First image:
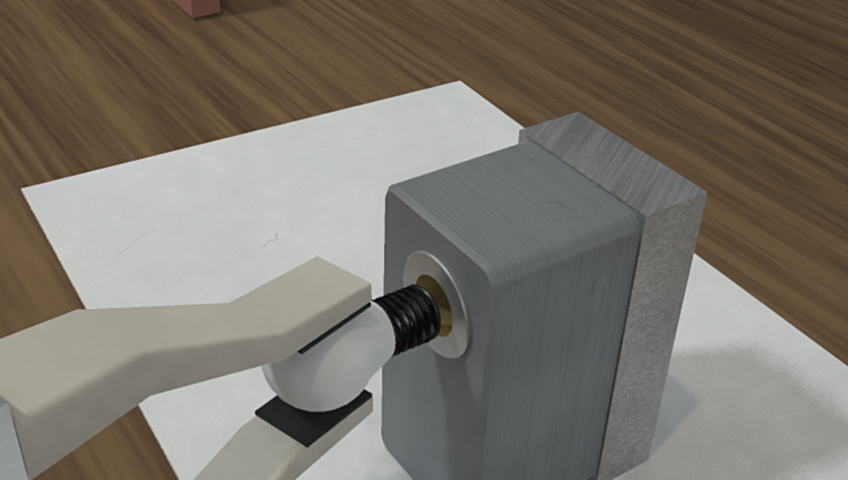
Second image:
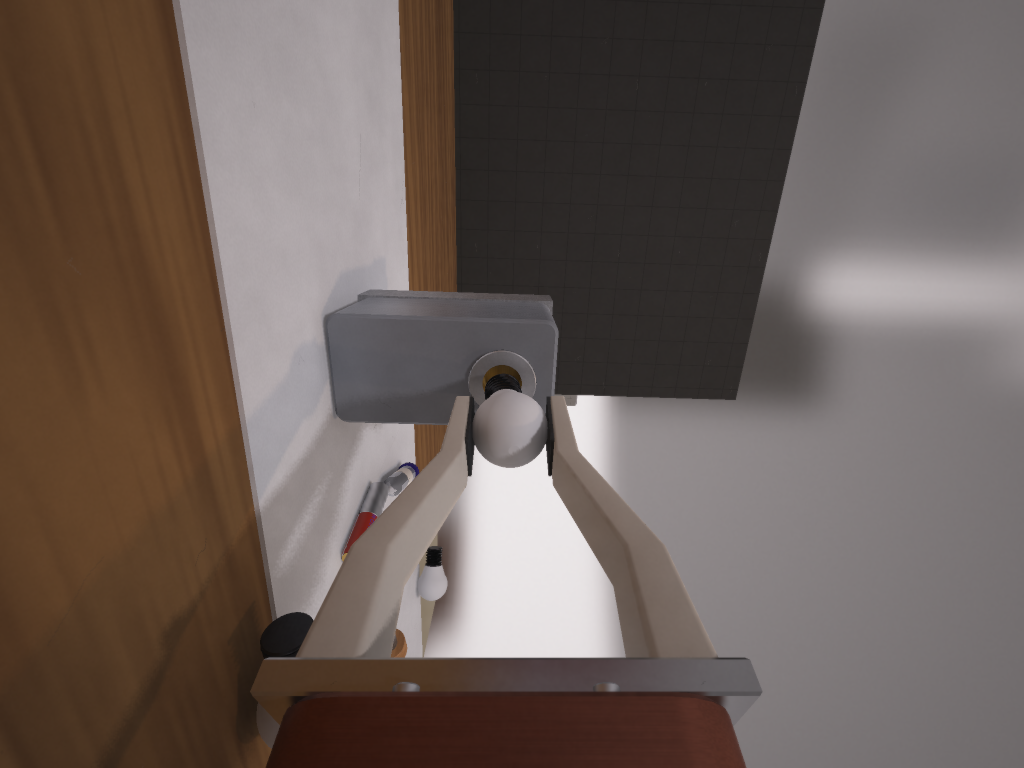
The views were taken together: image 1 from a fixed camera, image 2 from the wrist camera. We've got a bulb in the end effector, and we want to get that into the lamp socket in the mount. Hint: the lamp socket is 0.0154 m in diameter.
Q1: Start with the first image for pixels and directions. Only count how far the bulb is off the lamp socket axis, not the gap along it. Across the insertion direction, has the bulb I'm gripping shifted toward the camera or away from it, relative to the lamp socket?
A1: It has shifted toward the camera.
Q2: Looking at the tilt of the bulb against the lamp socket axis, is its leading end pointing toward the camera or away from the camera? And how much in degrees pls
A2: 9 degrees away
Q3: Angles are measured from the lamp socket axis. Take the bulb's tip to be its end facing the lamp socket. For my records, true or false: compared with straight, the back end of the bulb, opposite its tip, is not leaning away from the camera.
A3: True
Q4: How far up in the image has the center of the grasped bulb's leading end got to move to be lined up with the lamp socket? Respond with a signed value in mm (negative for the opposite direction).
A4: 0.5
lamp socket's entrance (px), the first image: (433, 305)
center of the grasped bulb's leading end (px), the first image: (422, 312)
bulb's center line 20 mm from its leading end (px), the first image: (353, 339)
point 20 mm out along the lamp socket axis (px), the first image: (359, 334)
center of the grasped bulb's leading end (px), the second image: (502, 389)
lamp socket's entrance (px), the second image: (502, 383)
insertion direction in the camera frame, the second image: [0.00, -0.34, 0.94]
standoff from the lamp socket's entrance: 3.6 mm
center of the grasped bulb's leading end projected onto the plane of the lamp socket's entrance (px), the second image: (502, 386)
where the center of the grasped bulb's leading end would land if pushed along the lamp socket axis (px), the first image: (435, 307)
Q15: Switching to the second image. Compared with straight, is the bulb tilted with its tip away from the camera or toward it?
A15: It's tilted with its tip toward the camera.
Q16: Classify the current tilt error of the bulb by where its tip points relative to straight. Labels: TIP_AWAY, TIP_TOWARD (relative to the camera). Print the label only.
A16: TIP_TOWARD
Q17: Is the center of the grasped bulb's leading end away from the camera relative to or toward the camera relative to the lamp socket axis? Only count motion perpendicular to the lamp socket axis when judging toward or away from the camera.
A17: away
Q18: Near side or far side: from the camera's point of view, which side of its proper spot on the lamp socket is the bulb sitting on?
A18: Far side
